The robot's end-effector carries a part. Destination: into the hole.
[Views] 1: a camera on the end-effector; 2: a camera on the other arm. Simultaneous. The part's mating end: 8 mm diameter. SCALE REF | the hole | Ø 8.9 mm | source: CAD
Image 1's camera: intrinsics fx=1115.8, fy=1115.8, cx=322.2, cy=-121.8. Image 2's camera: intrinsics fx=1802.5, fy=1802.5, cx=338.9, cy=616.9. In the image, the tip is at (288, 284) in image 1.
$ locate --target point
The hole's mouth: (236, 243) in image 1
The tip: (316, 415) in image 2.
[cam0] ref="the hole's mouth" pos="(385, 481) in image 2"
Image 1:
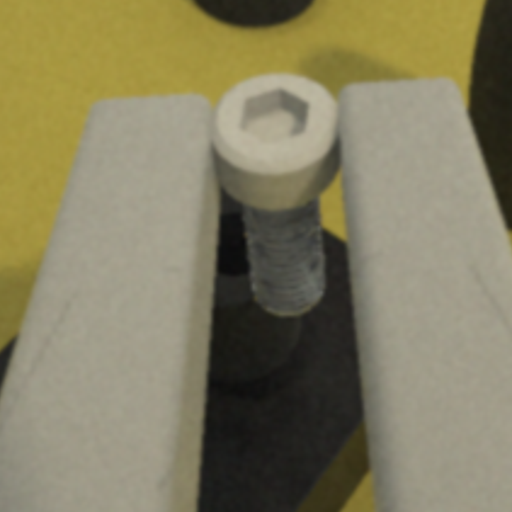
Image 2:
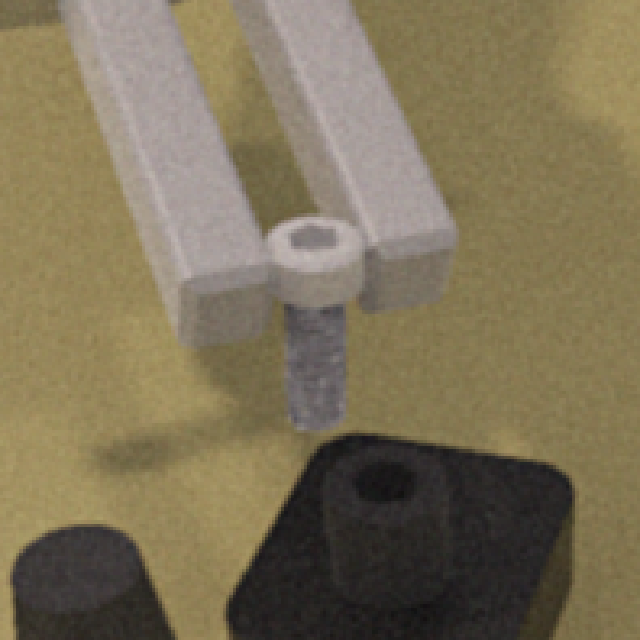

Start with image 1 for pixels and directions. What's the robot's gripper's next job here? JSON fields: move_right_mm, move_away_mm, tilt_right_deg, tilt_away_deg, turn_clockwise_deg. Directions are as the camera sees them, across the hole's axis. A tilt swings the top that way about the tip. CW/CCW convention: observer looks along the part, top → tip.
{"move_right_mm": -6.0, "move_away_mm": 9.6, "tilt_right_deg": 5, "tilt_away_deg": 0, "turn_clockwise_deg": 0}
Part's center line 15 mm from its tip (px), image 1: (281, 195)
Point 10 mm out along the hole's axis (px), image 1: (236, 187)
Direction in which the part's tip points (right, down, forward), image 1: [0.03, 0.81, 0.58]
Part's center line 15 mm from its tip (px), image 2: (315, 319)
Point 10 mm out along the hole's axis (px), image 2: (380, 421)
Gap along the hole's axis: 6 mm
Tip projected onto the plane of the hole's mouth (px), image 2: (320, 450)
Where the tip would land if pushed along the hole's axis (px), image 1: (286, 317)
